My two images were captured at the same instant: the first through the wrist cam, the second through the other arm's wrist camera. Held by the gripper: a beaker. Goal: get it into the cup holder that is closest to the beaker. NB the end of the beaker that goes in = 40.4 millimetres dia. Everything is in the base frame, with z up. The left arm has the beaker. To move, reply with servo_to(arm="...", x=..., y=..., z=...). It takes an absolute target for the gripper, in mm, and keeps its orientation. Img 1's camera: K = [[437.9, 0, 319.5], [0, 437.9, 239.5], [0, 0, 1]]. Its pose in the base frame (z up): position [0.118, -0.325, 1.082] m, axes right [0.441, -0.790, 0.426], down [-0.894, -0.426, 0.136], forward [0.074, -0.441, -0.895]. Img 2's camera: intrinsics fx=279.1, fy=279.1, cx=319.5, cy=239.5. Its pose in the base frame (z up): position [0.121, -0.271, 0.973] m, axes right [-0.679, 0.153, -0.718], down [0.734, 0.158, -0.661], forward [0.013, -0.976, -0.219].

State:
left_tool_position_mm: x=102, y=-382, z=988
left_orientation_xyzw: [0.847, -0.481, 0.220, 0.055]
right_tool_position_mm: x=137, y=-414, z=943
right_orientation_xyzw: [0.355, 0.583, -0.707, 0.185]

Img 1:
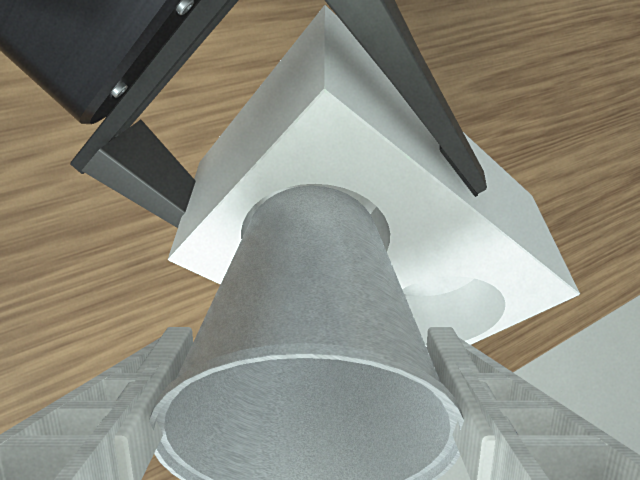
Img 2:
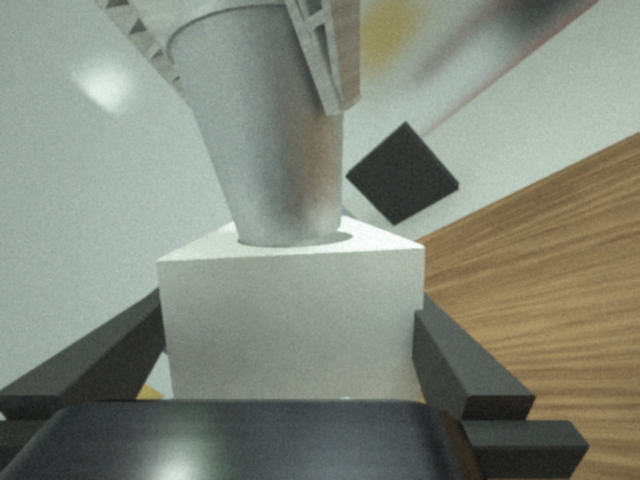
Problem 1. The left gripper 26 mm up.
servo_to(arm="left", x=102, y=-382, z=1014)
